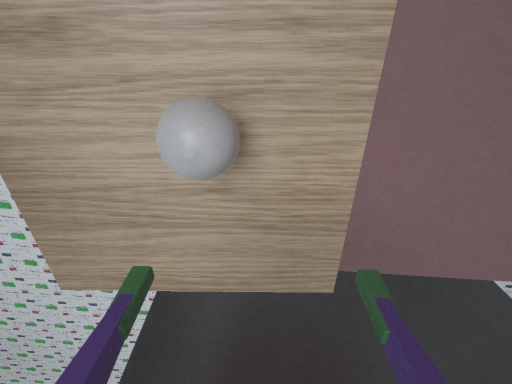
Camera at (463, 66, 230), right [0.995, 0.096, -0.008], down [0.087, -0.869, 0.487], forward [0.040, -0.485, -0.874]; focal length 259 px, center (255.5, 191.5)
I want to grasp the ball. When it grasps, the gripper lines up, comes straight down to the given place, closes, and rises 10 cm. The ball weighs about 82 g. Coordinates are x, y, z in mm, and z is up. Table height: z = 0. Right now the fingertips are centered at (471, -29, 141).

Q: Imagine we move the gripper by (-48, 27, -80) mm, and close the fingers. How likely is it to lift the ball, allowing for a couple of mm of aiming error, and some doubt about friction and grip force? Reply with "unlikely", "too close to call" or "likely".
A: unlikely
